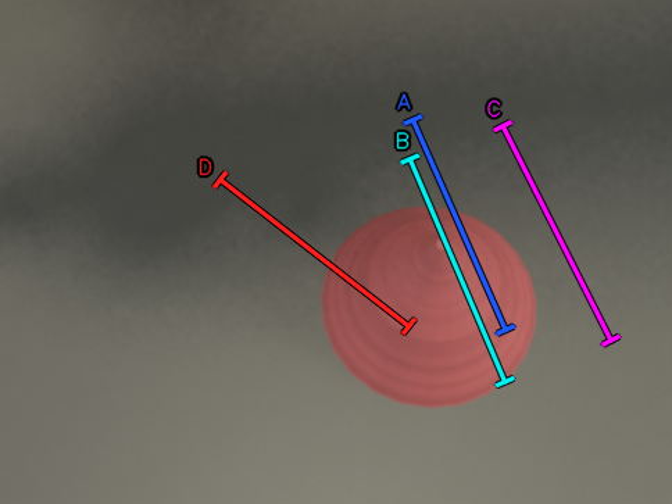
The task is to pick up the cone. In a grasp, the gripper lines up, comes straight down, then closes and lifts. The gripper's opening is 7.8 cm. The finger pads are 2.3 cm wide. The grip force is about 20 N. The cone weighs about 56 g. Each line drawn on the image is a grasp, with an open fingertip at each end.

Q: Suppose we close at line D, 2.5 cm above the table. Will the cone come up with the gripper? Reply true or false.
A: false
